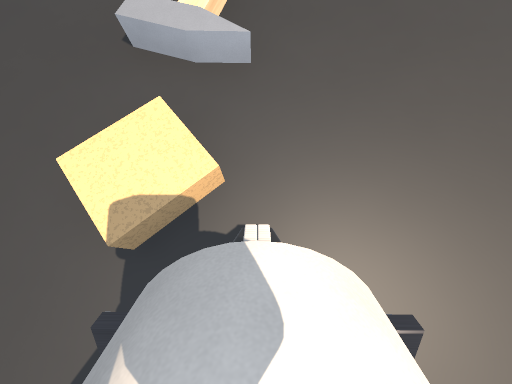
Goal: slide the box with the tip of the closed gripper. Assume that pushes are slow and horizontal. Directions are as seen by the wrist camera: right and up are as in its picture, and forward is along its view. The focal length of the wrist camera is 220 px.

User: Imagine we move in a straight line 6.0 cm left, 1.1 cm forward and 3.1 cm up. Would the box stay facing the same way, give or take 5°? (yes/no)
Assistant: yes
